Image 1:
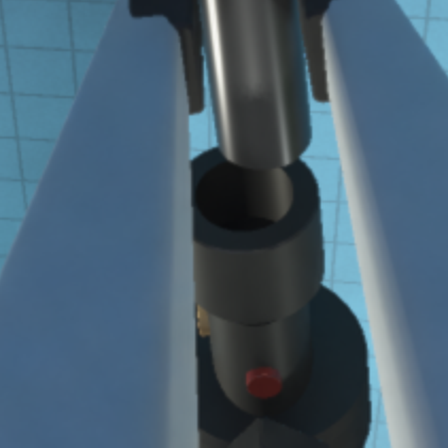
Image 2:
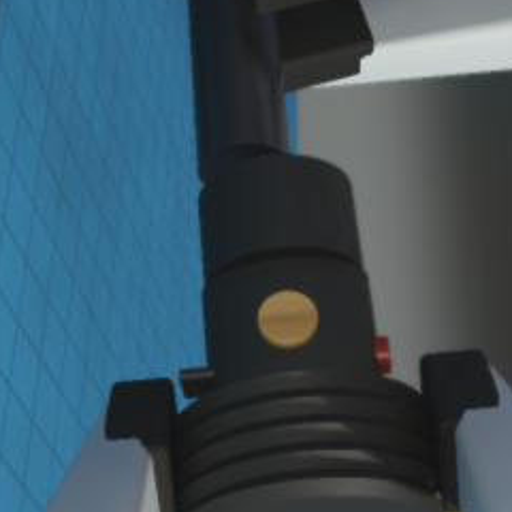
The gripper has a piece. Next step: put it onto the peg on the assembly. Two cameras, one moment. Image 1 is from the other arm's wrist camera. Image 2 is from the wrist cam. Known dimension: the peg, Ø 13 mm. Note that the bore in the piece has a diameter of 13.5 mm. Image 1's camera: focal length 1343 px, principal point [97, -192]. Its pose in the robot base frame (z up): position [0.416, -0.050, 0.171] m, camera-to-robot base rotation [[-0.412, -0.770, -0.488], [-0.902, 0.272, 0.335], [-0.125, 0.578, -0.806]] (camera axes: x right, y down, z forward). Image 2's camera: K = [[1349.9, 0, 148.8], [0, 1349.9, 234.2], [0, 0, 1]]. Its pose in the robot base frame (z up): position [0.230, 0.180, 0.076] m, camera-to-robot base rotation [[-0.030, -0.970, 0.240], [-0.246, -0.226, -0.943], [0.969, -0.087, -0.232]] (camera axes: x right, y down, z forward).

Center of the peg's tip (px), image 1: [263, 134]
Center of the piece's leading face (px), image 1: [243, 193]
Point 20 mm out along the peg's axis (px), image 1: [275, 236]
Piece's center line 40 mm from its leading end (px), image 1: [266, 385]
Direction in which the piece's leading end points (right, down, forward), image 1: [-0.14, -0.86, -0.49]
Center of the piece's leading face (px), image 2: [274, 195]
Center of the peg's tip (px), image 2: [244, 169]
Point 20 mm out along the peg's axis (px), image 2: [255, 299]
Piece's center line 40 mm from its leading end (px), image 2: [306, 483]
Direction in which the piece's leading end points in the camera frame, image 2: [-0.05, -0.86, 0.51]
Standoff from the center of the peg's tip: 6.9 mm
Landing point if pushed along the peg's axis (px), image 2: [270, 152]
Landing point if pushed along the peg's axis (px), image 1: [239, 156]
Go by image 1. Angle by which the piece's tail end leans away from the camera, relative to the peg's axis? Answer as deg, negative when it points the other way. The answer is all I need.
-0.8
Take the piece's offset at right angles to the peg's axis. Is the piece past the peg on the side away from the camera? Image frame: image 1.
No
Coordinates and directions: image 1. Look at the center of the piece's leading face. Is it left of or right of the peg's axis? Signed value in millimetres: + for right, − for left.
-3.7
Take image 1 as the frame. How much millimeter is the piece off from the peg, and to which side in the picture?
3.7 mm to the left
